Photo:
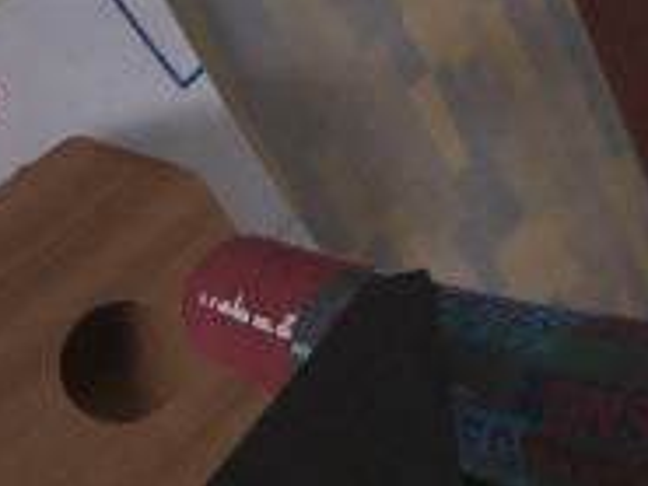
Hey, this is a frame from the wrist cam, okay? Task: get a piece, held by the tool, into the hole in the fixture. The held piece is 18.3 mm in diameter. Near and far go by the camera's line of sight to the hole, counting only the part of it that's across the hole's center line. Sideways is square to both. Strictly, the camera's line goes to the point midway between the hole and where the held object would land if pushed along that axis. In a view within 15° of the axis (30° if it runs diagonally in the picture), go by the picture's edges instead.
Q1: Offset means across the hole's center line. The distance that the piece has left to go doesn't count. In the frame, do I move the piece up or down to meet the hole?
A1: down
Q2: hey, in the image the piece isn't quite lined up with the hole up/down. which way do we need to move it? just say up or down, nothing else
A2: down
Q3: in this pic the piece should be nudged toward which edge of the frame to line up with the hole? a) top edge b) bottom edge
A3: b
